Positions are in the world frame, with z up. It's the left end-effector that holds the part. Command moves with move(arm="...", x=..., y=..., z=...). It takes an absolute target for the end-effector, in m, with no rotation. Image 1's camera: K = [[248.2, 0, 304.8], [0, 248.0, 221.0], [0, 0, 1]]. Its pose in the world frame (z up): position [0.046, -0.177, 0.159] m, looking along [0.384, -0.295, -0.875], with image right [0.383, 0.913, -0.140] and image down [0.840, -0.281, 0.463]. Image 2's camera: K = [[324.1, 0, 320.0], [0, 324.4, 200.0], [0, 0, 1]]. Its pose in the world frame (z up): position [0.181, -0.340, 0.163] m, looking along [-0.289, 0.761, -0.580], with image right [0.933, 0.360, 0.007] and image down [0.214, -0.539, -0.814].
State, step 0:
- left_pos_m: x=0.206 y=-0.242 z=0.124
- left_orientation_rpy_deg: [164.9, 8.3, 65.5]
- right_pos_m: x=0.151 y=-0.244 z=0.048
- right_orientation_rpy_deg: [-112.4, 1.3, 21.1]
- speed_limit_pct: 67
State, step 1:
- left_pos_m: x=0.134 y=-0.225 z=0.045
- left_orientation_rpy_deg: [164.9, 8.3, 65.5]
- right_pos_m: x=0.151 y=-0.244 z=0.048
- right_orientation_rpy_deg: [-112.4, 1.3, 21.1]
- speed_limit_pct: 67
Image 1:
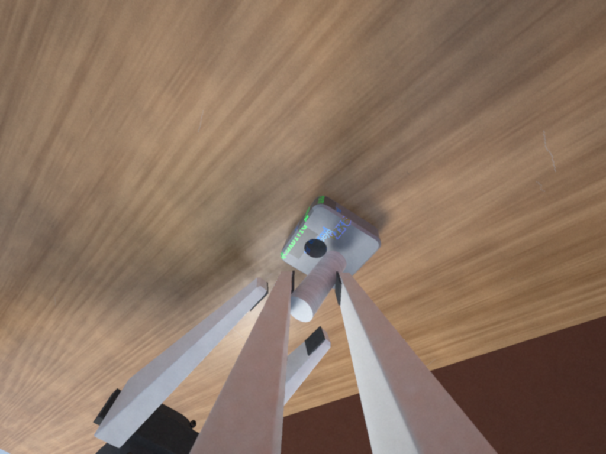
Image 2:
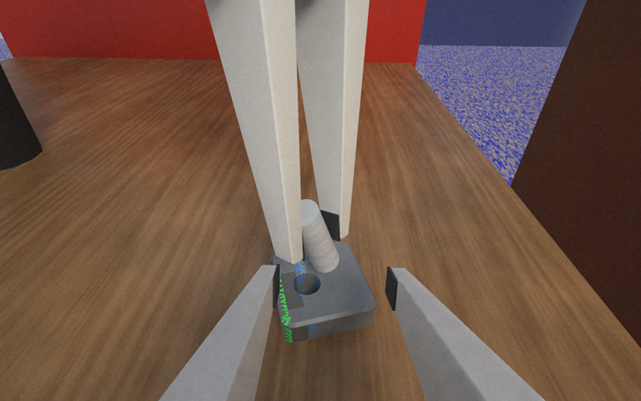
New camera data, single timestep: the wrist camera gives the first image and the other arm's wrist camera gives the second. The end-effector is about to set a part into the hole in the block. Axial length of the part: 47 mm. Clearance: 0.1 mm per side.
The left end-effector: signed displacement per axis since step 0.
x=-0.072 y=0.017 z=-0.079
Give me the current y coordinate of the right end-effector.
-0.244
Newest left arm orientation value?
[164.9, 8.3, 65.5]
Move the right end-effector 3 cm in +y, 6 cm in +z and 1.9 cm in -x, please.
move(arm="right", x=0.132, y=-0.214, z=0.108)
